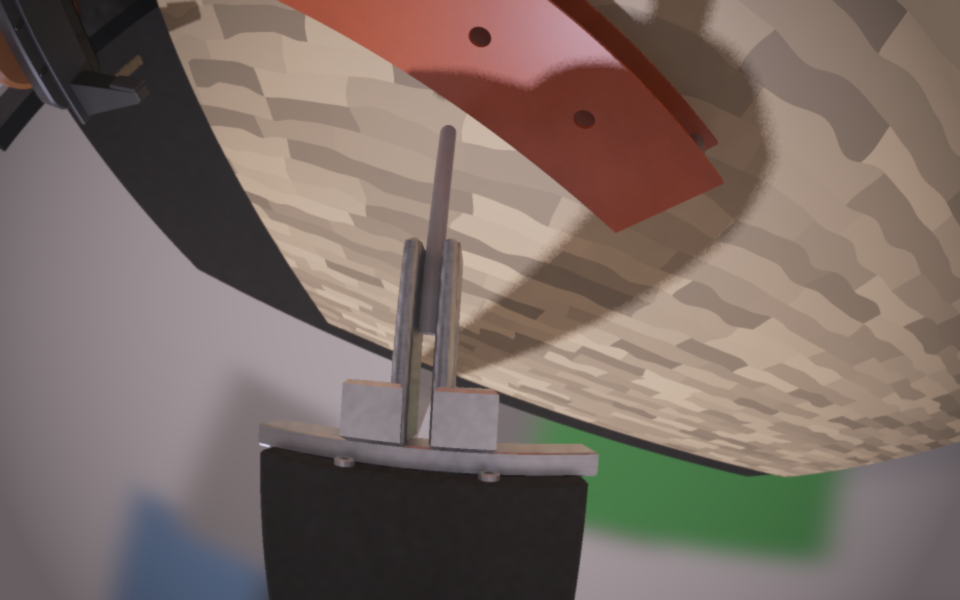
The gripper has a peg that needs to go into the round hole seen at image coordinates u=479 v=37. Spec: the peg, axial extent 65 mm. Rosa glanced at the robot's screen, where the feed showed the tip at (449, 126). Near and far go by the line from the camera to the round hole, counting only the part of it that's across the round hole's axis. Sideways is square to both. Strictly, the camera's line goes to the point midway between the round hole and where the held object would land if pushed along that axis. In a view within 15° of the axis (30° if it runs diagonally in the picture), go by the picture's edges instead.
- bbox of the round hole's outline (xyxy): [468, 26, 491, 47]
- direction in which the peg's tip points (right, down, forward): [0.05, -0.97, 0.22]
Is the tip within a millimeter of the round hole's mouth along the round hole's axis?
yes
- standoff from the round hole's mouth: 0 mm
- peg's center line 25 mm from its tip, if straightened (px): (414, 178)
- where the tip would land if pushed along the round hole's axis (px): (449, 126)
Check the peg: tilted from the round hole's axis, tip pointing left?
yes
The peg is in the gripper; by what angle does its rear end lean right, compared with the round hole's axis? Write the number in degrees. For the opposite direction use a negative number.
+21
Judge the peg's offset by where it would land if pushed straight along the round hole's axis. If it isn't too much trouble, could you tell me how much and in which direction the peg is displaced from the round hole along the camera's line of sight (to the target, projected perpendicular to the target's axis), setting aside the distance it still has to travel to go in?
33 mm away from the camera
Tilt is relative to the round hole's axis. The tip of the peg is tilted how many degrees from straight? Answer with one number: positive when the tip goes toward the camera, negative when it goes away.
+3°
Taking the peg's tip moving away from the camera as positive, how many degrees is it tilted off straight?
-3°
